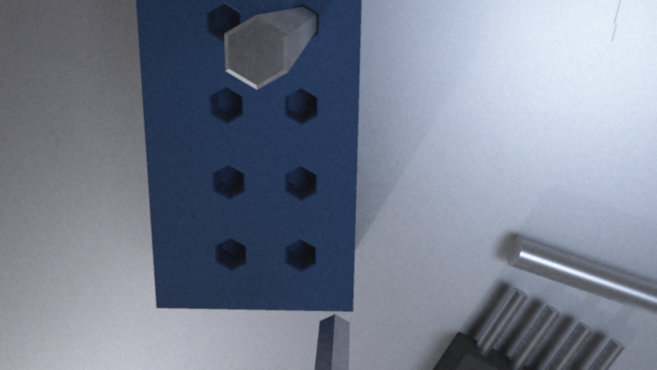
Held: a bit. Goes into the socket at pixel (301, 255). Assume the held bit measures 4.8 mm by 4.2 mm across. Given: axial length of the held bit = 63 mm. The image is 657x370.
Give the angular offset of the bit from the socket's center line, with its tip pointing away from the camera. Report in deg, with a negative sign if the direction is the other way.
-2
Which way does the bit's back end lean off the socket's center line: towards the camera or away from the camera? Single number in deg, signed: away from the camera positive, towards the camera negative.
2
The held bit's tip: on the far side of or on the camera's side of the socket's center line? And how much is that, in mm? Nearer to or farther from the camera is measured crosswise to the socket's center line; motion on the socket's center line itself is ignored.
Far side, 2 mm
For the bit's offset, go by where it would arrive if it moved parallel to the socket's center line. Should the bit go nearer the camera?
Yes
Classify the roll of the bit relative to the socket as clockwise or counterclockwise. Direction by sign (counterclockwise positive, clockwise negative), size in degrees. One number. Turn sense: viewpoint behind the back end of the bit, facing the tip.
-1
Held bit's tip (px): (334, 328)
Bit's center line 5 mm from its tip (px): (333, 347)
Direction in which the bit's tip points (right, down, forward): [0.04, -0.30, 0.95]
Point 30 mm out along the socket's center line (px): (287, 349)
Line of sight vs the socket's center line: 23°
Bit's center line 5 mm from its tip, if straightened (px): (334, 347)
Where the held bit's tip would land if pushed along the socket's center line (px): (334, 270)
